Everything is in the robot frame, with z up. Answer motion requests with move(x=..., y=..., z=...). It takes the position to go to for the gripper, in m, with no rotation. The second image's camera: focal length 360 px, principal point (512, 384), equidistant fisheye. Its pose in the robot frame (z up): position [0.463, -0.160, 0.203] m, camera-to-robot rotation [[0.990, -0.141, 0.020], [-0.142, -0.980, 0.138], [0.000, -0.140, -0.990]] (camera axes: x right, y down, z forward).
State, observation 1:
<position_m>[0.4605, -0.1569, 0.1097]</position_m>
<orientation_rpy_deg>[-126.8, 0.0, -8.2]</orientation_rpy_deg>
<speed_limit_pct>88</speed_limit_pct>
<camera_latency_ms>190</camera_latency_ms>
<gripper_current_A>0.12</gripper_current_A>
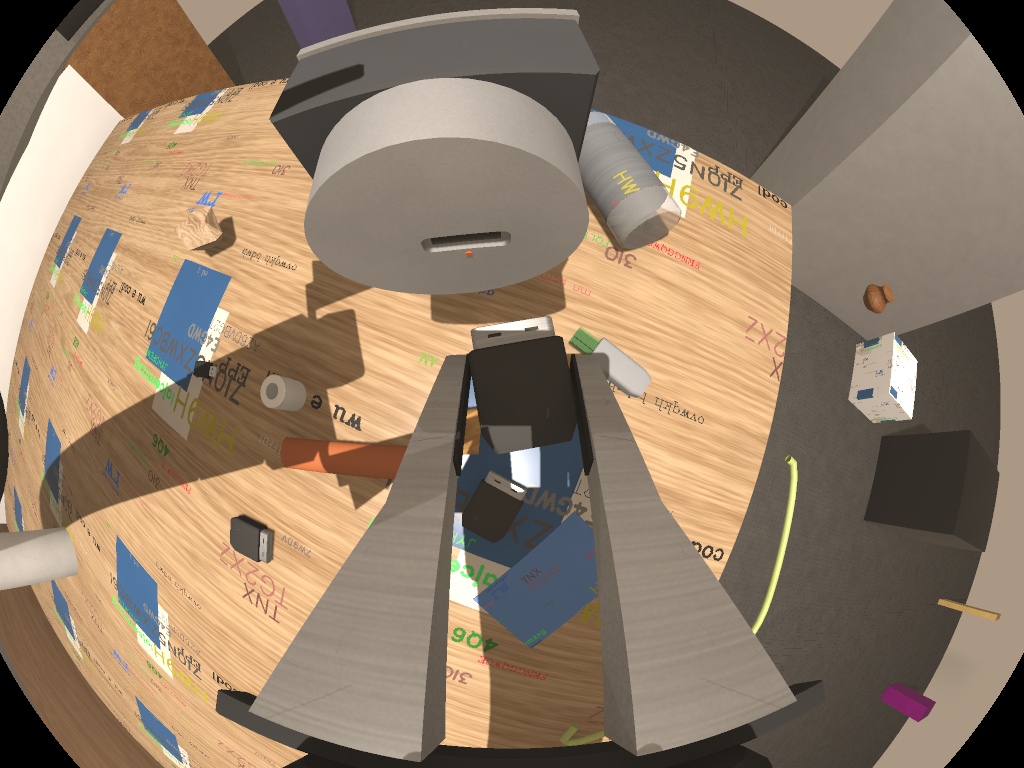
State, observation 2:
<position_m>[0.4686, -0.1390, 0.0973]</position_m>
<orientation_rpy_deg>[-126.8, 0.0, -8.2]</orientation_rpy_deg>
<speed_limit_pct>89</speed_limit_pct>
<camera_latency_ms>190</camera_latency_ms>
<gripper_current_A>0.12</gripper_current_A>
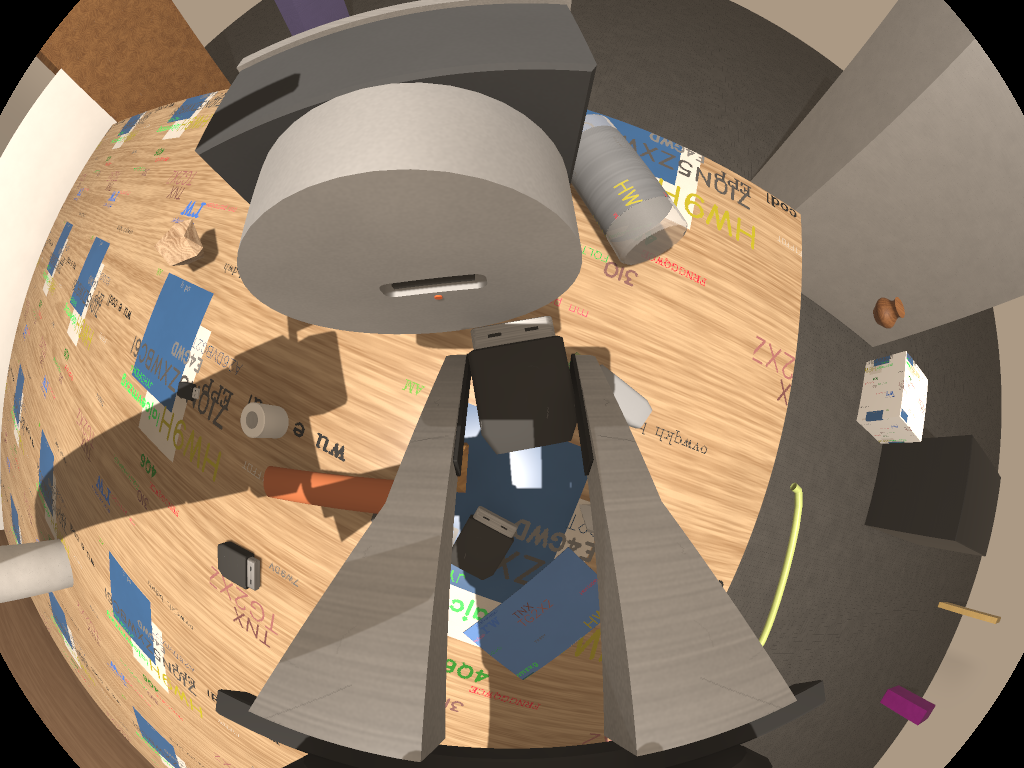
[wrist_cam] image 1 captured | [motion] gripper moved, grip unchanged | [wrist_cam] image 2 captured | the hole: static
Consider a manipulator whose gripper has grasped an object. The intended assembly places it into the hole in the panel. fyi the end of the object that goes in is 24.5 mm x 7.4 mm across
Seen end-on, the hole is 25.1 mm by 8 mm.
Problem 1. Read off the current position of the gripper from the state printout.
[0.4686, -0.1390, 0.0973]

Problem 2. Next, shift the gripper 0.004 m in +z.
move(x=0.4686, y=-0.1390, z=0.1013)
